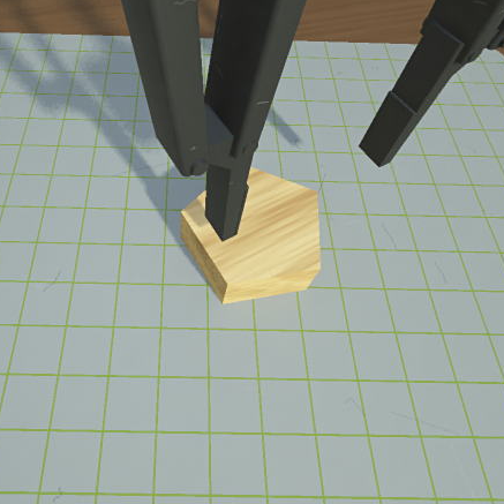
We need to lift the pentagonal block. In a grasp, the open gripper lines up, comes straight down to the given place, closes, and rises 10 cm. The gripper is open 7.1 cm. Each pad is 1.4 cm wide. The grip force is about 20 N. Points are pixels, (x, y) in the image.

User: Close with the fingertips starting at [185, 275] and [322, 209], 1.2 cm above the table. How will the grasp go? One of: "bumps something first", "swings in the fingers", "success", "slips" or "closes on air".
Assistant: success
